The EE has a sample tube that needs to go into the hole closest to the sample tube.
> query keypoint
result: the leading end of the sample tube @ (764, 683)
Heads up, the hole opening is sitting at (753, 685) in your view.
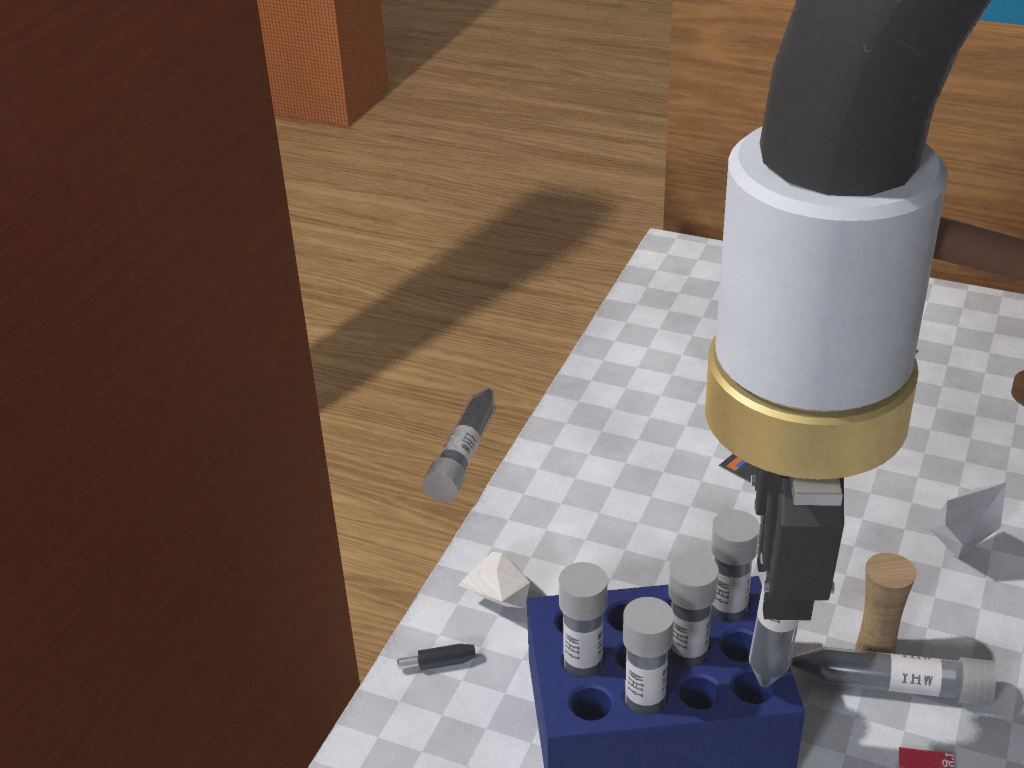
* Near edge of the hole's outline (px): (751, 701)
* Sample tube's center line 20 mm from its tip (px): (770, 655)
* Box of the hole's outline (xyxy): [733, 670, 773, 702]
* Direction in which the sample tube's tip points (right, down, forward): [-0.01, 0.76, 0.65]
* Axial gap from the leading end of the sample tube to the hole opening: 1.3 mm
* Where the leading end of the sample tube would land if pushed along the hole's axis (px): (764, 685)
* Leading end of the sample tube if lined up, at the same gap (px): (753, 683)
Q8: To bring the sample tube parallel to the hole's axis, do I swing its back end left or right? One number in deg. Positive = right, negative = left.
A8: -2.9
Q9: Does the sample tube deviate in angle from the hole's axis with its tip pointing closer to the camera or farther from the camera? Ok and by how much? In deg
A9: 2.6° farther
